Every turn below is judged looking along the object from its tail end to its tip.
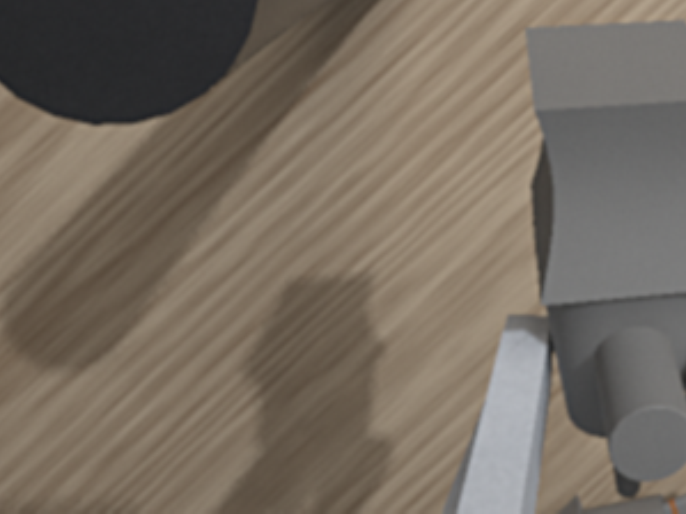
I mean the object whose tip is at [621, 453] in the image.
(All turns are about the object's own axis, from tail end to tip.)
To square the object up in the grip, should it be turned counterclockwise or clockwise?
Clockwise
